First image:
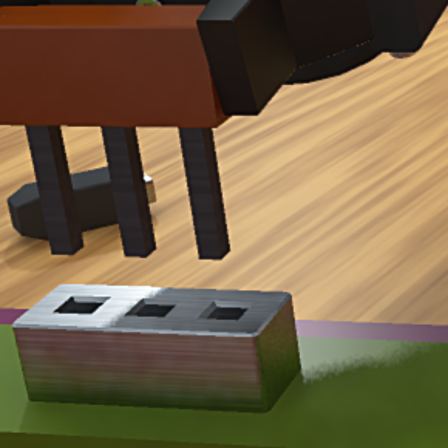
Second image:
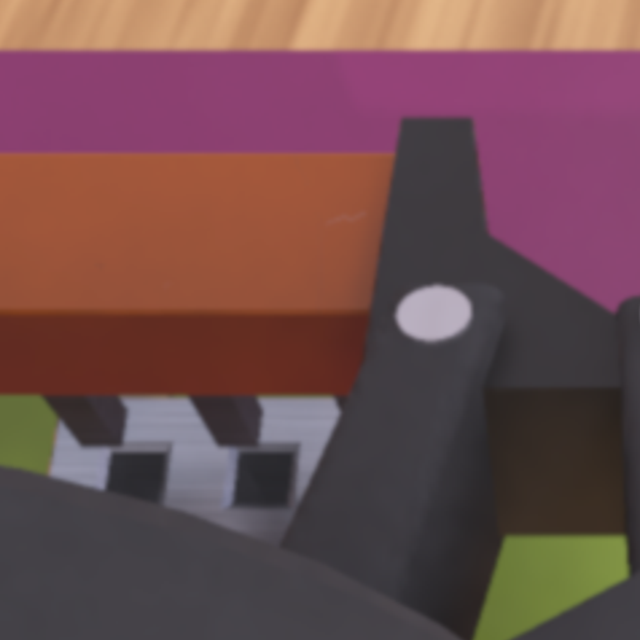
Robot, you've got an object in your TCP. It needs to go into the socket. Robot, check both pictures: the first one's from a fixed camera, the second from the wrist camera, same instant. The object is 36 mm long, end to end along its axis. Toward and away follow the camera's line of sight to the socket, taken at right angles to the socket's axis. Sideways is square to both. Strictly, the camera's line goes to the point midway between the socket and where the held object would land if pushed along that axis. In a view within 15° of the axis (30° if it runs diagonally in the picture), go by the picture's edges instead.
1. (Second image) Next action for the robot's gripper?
It's lined up and straight, so guide it straight in.

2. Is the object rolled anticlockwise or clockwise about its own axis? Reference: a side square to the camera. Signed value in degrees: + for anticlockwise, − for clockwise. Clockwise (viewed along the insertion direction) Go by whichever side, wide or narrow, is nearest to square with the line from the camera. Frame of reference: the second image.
-32.4
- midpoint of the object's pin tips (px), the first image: (140, 252)
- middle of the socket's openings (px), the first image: (153, 307)
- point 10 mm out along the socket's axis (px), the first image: (142, 247)
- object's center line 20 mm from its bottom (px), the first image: (118, 125)
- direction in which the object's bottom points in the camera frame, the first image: [0.04, 0.90, 0.43]
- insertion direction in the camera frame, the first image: [0.05, 0.90, 0.43]
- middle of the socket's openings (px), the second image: (261, 475)
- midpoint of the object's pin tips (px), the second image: (240, 429)
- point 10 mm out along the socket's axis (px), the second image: (238, 433)
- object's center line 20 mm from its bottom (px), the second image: (185, 330)
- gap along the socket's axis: 9.4 mm
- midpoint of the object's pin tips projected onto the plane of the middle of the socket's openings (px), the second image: (262, 468)
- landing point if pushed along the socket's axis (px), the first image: (150, 309)
